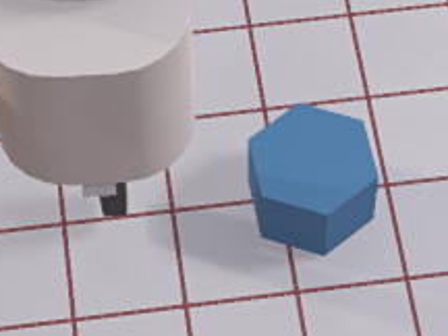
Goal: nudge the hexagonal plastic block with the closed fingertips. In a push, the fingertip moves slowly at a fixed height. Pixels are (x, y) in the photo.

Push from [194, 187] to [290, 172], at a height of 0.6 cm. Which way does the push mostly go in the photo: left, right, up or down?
right

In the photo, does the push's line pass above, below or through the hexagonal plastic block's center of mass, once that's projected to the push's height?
Above it

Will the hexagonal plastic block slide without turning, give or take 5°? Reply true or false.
false
